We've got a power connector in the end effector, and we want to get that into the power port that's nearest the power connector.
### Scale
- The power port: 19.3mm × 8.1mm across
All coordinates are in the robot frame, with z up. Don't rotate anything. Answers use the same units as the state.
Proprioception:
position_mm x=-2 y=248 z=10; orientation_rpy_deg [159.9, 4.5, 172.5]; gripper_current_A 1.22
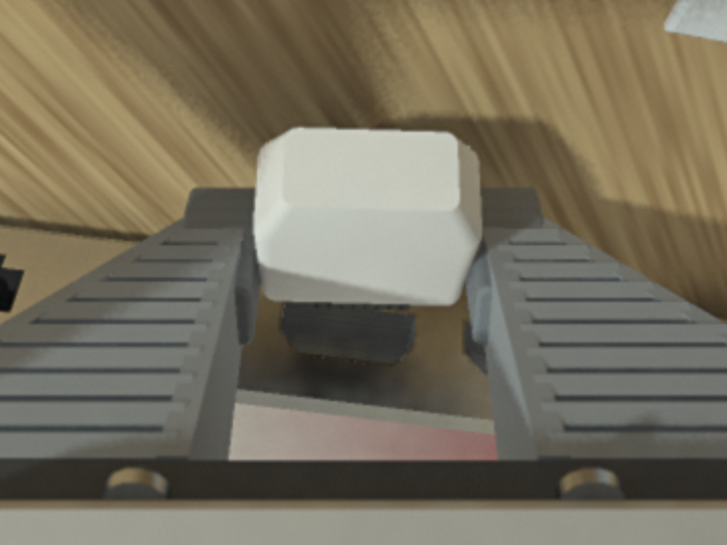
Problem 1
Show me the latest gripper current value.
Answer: 1.22 A
